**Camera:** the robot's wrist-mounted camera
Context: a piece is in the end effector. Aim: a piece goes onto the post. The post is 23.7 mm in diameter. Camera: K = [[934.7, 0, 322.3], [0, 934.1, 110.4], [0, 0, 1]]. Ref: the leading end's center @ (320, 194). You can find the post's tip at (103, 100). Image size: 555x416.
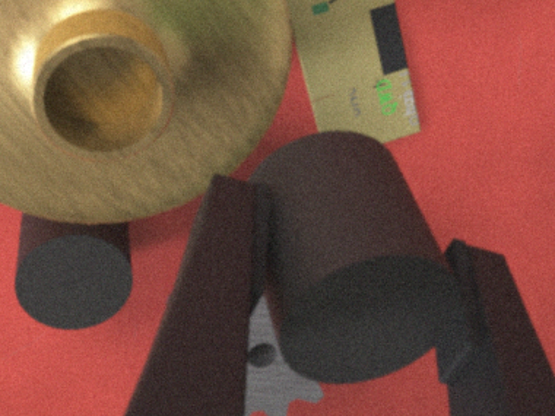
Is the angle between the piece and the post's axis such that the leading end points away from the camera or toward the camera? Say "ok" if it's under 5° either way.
toward

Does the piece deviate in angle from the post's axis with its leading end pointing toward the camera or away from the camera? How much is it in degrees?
12° toward

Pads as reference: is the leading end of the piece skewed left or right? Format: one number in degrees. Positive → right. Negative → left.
-14

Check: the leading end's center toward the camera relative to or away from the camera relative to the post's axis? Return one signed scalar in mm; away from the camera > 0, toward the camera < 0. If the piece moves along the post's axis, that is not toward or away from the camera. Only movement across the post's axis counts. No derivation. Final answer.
20.2

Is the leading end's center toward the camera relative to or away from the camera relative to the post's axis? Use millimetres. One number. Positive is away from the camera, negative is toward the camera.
20.2
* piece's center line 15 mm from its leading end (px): (345, 258)
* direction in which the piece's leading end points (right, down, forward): [-0.26, -0.60, 0.76]
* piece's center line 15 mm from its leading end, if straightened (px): (342, 243)
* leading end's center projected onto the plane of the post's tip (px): (302, 153)
